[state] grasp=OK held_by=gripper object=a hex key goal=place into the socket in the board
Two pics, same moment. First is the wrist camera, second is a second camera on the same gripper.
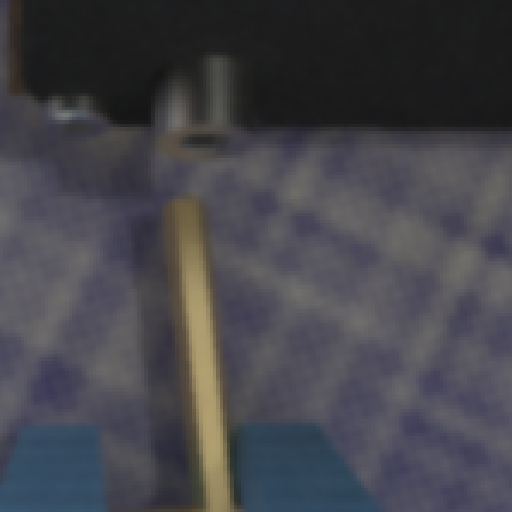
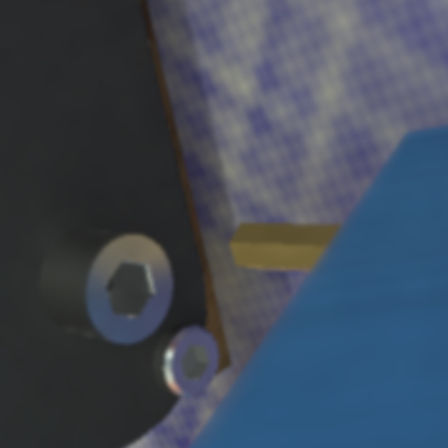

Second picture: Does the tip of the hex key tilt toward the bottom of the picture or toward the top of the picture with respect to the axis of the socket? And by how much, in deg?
down, 4°
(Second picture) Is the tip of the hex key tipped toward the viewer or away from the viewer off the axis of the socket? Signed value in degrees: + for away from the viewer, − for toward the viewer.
2
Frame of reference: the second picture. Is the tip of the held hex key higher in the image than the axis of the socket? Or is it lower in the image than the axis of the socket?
higher
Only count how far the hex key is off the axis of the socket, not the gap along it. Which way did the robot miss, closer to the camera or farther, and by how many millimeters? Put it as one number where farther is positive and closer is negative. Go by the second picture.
+11 mm
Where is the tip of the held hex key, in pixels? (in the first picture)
(183, 202)
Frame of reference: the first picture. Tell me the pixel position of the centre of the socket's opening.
(205, 142)
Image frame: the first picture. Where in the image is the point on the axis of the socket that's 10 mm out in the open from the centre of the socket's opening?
(208, 250)
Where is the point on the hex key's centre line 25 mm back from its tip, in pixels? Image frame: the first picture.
(211, 456)
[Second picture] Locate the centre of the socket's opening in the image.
(130, 289)
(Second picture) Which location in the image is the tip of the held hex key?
(246, 245)
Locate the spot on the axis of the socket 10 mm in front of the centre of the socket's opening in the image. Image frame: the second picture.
(212, 304)
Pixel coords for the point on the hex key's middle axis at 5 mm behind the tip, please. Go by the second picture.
(285, 246)
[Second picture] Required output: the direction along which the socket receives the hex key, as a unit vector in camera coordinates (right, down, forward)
[-0.75, -0.13, 0.65]
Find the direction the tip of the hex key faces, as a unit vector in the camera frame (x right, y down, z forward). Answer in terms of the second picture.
[-0.74, -0.06, 0.67]
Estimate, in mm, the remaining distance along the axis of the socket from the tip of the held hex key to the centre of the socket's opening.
2 mm
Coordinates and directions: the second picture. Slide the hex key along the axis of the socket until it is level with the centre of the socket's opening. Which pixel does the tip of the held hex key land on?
(233, 243)
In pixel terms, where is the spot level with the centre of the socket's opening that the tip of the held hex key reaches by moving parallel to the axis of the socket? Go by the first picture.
(182, 186)
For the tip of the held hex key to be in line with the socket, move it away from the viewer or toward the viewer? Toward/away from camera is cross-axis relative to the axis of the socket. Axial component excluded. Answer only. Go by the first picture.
toward
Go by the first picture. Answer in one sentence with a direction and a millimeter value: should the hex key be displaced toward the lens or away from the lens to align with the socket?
It should be displaced 12 mm toward the lens.
